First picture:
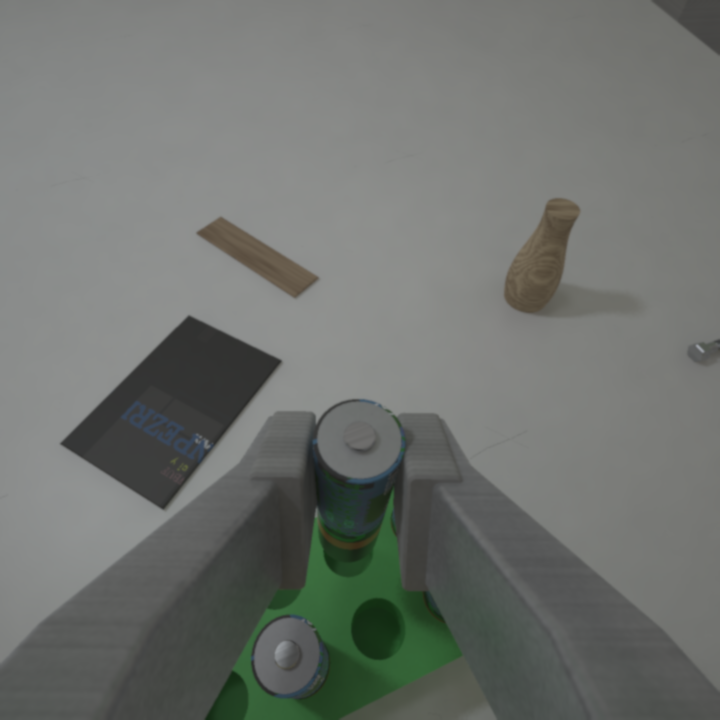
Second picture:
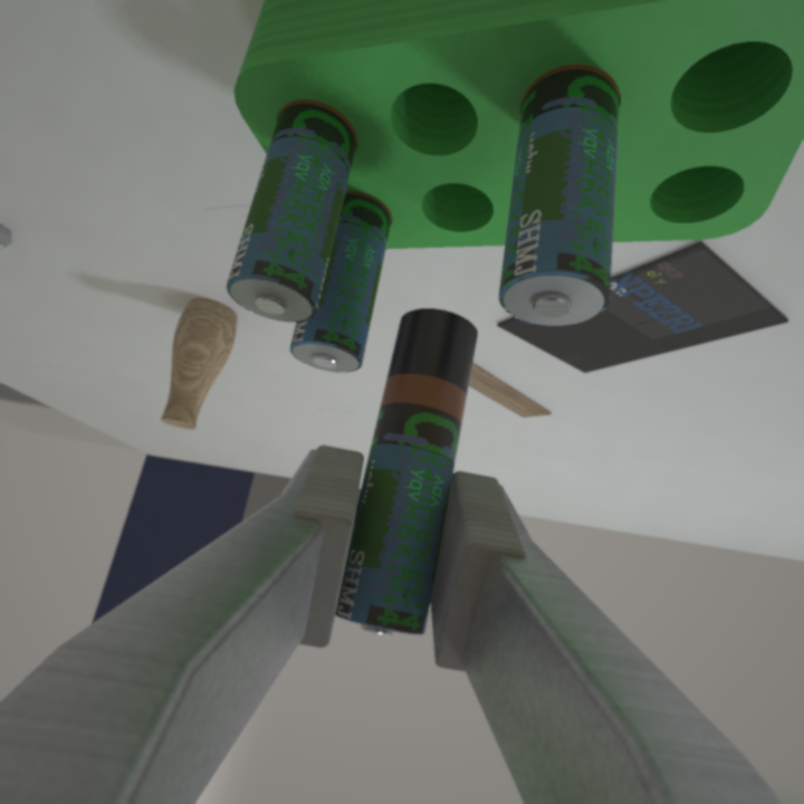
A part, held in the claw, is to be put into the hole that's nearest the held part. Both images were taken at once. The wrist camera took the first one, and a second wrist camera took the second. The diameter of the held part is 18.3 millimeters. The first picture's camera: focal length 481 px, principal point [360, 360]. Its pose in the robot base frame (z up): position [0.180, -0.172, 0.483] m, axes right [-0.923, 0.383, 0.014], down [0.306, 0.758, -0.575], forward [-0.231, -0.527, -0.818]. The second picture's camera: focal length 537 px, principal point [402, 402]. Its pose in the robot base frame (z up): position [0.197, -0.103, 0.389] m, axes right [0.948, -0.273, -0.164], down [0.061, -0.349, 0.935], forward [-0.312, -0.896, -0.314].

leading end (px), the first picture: [348, 531]
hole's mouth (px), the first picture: [348, 550]
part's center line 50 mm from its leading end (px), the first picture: [355, 467]
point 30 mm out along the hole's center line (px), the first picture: [347, 526]
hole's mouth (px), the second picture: [457, 209]
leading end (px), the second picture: [438, 327]
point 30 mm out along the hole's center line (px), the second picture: [440, 311]
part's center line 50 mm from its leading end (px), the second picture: [394, 546]
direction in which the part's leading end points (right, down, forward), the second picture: [0.20, -0.93, 0.32]
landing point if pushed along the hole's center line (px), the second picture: [459, 201]
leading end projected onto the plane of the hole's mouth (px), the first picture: [348, 558]

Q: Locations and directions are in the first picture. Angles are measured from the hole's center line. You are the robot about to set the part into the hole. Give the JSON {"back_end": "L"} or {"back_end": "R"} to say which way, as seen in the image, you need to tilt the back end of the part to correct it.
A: {"back_end": "L"}

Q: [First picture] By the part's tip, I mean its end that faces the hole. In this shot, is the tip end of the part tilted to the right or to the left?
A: It's tilted to the left.

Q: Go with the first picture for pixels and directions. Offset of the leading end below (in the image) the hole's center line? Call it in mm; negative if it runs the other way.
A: 3

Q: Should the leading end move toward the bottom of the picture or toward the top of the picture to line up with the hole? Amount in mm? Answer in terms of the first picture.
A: up, 3 mm

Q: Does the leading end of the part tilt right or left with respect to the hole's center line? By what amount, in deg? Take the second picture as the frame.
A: right, 2°

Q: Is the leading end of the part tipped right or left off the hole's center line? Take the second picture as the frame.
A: right
